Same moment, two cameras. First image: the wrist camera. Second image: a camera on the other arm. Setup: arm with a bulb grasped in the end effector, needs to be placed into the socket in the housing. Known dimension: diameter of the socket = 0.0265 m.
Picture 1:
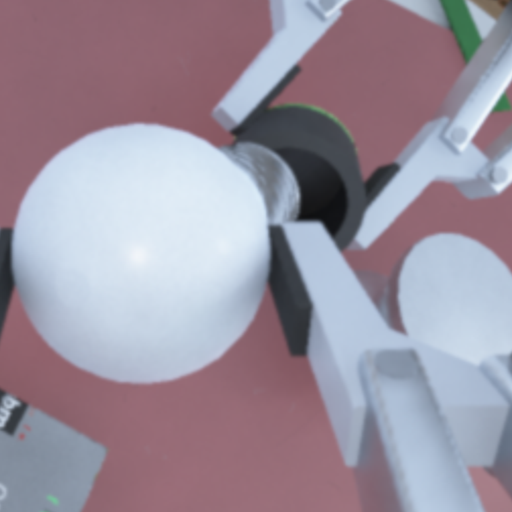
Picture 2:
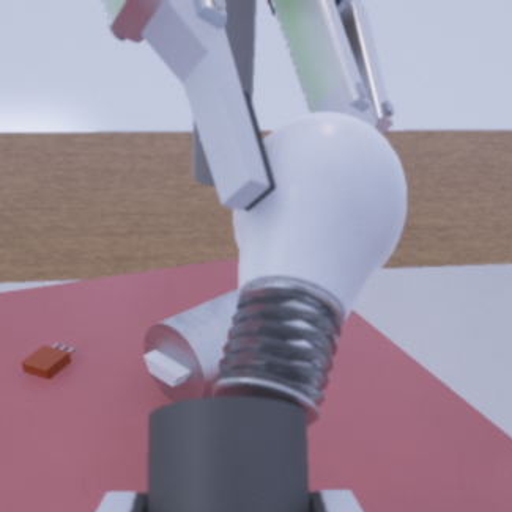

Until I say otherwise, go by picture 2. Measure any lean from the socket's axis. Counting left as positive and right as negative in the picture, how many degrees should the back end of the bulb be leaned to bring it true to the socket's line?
16°
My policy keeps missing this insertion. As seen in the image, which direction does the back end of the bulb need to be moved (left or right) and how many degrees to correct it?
Left, 16 degrees
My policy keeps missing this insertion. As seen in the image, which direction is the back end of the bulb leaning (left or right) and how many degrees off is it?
Right, 16 degrees
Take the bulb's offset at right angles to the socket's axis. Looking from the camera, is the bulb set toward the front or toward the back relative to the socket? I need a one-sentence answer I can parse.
It is set toward the back.
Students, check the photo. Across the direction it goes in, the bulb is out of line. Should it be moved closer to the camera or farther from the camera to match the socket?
Closer
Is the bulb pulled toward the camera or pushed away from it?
pushed
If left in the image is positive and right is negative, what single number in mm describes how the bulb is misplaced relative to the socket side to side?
-8 mm
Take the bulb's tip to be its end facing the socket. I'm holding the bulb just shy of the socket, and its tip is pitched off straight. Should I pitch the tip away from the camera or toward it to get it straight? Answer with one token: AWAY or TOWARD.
AWAY
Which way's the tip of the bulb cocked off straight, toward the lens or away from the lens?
Toward
